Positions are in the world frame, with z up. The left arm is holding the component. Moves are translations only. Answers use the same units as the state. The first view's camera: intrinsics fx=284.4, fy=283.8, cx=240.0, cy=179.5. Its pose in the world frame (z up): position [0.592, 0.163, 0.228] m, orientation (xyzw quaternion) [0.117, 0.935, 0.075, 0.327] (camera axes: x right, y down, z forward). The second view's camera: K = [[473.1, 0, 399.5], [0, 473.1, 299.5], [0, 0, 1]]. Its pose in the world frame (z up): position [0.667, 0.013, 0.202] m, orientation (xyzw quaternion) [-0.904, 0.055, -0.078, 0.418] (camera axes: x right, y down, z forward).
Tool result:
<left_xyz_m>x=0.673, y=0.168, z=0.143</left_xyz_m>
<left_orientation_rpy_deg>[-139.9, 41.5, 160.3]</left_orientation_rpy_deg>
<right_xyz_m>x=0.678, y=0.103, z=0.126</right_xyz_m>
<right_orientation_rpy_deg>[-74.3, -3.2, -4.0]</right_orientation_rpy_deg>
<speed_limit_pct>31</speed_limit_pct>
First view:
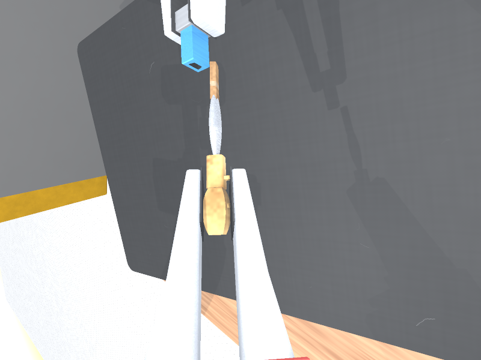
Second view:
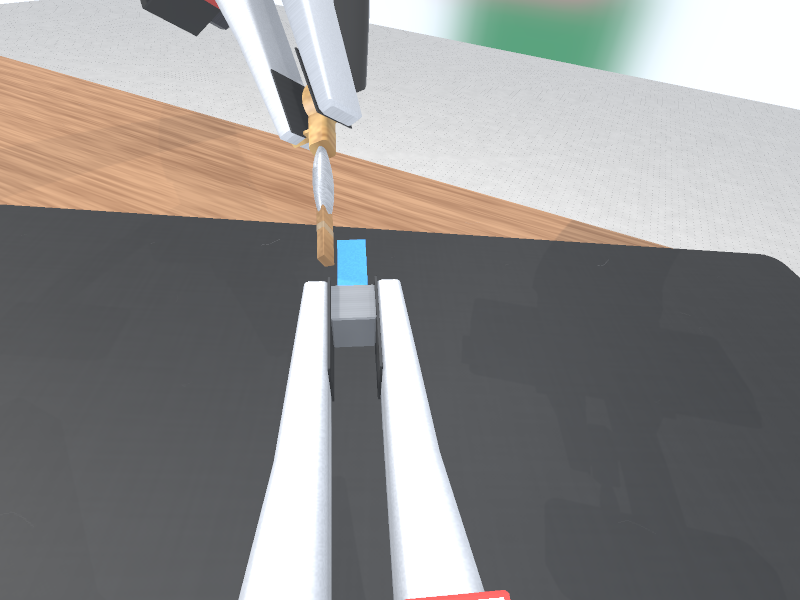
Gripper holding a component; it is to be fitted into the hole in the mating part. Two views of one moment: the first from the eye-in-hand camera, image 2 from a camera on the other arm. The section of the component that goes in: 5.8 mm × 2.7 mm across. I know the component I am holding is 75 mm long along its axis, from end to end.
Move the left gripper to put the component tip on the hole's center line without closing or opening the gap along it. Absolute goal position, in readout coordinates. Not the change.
x=0.680, y=0.166, z=0.147
